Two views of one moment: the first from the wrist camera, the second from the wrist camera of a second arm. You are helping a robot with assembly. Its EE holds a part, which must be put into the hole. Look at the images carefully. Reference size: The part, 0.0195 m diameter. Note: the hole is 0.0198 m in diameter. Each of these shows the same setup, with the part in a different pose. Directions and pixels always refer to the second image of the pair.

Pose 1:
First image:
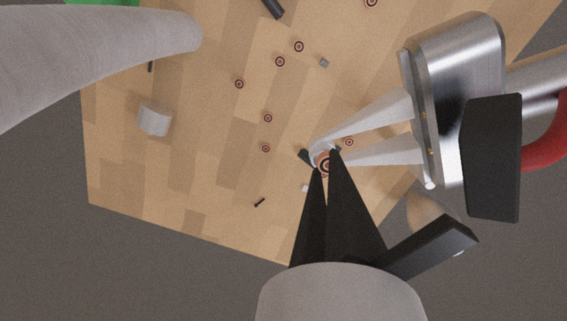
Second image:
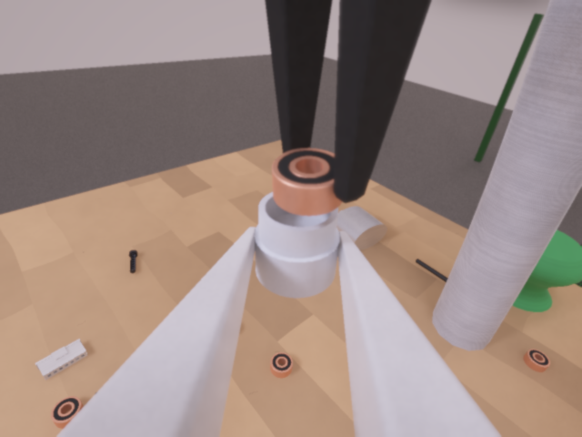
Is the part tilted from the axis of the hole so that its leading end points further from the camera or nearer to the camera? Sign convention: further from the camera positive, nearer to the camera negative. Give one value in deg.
6
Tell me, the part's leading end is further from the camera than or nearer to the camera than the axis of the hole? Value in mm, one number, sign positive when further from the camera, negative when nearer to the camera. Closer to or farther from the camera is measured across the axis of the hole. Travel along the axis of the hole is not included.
-3.6
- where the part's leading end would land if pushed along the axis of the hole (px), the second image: (306, 214)

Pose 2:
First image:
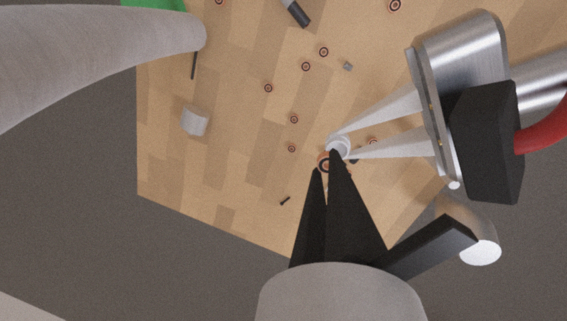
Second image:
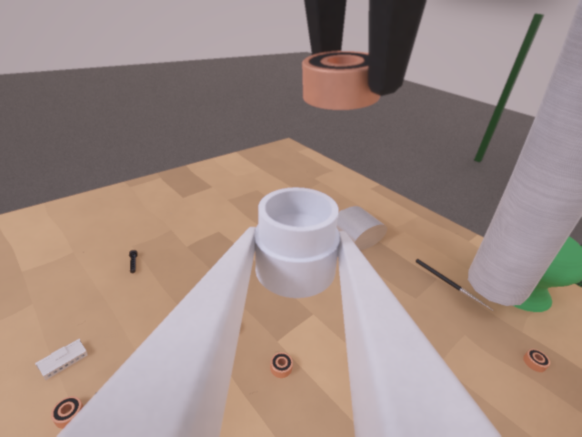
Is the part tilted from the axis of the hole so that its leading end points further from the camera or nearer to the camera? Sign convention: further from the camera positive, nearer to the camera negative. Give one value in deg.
4
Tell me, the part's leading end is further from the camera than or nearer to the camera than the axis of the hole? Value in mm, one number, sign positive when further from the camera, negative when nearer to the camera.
6.1
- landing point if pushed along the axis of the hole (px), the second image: (330, 198)

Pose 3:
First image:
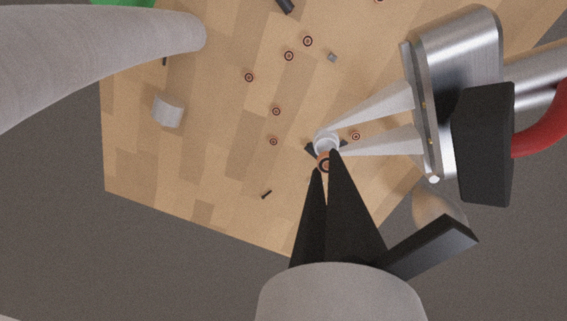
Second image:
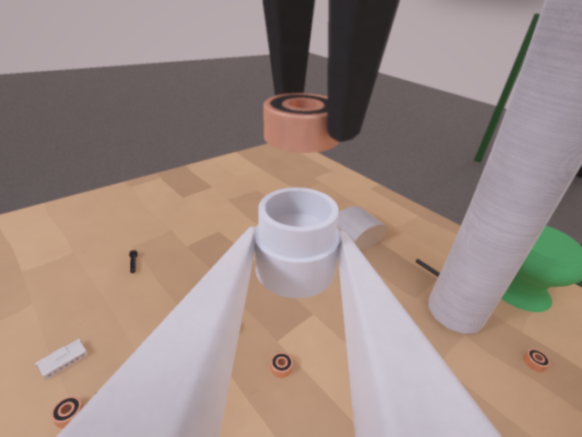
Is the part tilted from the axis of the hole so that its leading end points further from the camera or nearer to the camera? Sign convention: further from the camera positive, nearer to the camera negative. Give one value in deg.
0
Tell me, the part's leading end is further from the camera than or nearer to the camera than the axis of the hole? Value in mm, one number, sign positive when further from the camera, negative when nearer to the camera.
0.0
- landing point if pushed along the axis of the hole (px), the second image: (298, 207)

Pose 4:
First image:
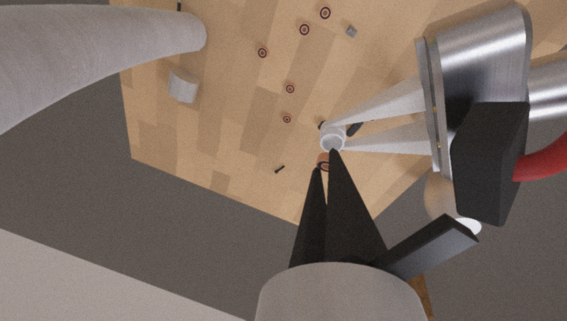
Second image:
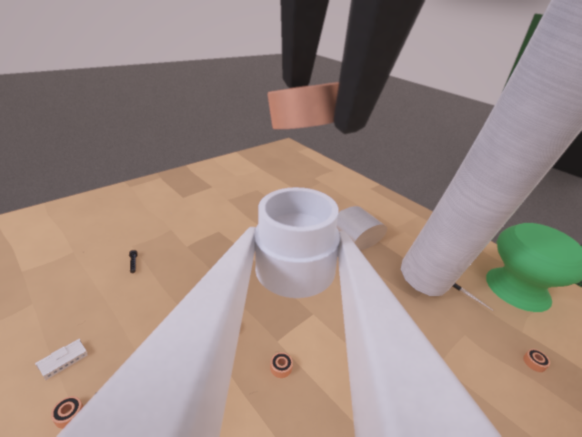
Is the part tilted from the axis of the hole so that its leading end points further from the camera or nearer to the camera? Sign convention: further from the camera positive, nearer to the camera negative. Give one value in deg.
-14
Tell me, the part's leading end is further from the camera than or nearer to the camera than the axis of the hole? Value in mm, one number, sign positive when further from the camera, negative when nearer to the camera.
1.3
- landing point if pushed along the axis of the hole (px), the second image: (305, 205)

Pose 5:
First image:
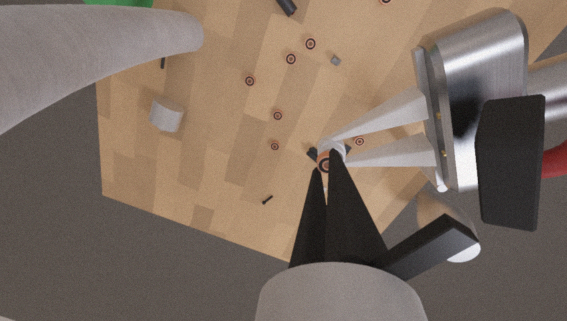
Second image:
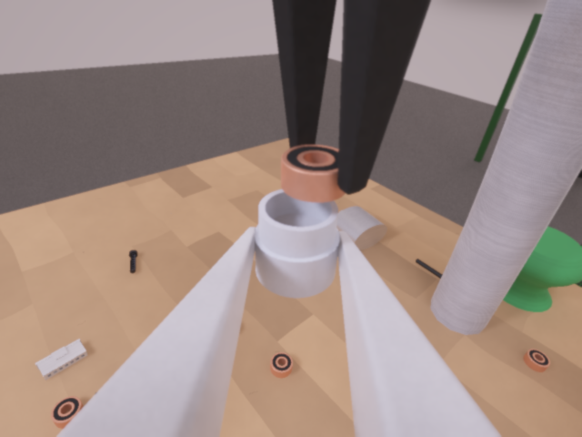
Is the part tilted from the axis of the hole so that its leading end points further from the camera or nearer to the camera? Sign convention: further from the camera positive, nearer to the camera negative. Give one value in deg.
0
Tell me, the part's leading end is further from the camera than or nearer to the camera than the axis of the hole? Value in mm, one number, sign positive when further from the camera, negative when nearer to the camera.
3.5
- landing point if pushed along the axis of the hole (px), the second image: (312, 202)
